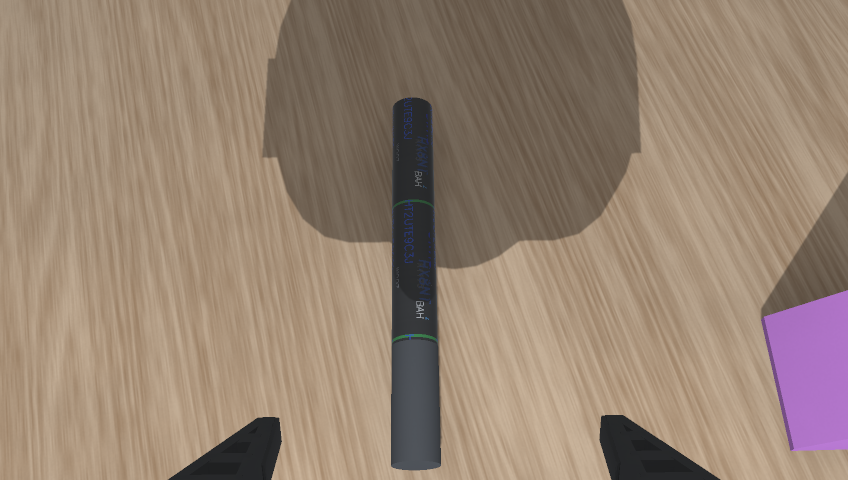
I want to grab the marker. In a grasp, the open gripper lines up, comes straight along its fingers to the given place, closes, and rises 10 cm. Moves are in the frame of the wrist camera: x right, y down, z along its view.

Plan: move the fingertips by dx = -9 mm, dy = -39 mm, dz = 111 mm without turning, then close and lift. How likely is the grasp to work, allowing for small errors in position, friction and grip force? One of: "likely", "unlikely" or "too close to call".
too close to call

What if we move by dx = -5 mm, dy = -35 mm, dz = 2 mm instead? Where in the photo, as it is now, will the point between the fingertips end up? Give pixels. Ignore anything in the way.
(418, 270)

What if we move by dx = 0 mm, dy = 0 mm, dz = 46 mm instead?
(436, 389)

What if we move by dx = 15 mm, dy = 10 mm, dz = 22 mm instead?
(499, 449)
